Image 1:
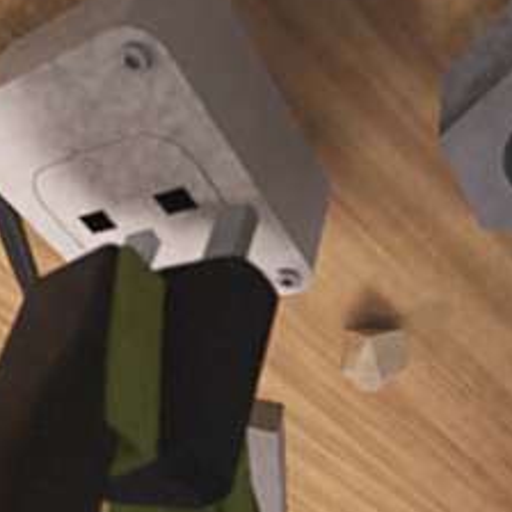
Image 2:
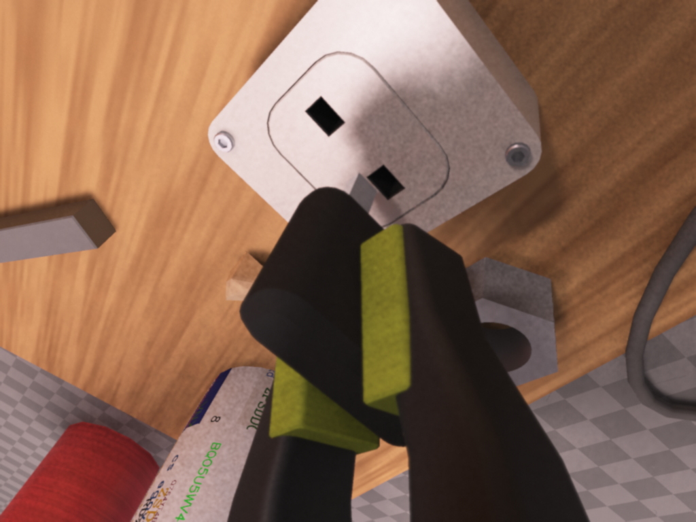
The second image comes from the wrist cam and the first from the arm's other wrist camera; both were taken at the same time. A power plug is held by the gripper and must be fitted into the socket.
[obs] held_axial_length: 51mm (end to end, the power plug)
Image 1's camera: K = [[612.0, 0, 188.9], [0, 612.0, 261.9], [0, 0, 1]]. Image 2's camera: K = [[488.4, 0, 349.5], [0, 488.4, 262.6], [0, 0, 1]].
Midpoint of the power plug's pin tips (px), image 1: (190, 224)
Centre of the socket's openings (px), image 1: (134, 212)
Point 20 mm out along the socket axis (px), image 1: (97, 286)
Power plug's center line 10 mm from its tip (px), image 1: (174, 264)
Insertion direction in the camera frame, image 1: [0.30, -0.75, 0.59]
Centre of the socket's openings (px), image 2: (356, 150)
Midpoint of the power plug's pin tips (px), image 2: (393, 216)
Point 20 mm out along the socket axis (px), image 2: (333, 192)
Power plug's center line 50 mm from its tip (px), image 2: (342, 381)
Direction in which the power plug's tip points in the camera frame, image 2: [0.24, -0.63, 0.74]
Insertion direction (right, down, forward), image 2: [0.26, -0.62, 0.74]
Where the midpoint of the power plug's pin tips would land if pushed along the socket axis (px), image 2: (398, 200)
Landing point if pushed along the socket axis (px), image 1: (201, 197)
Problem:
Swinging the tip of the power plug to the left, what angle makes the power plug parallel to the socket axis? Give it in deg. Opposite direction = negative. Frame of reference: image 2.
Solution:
-1
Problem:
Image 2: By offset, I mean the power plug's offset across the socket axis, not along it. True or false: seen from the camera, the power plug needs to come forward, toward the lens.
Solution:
True
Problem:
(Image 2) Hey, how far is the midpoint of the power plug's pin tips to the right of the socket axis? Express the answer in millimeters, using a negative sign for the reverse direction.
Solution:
14.7
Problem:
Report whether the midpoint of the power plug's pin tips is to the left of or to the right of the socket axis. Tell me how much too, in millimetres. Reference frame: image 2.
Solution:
Right, 14.7 mm
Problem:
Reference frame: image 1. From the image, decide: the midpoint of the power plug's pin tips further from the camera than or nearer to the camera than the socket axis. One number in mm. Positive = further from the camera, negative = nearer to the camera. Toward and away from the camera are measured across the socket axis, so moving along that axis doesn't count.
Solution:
-12.8
